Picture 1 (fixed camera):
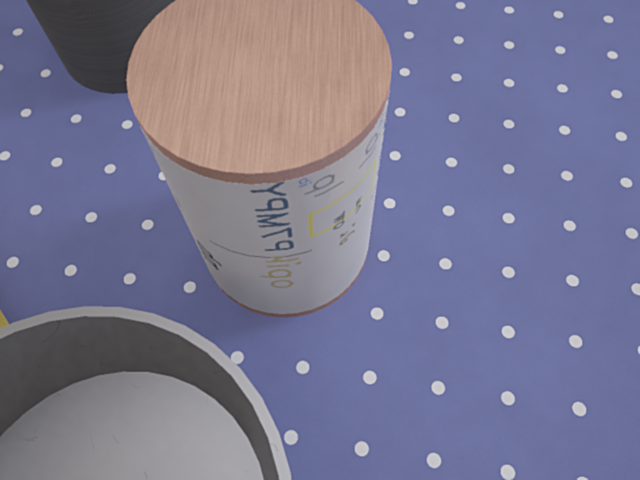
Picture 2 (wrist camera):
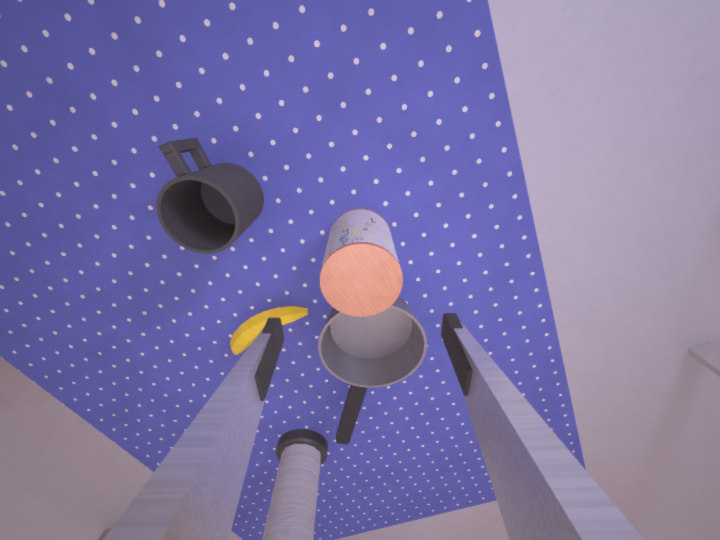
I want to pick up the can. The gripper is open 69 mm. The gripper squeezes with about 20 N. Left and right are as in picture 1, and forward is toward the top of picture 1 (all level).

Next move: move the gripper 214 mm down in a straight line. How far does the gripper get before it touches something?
All the way
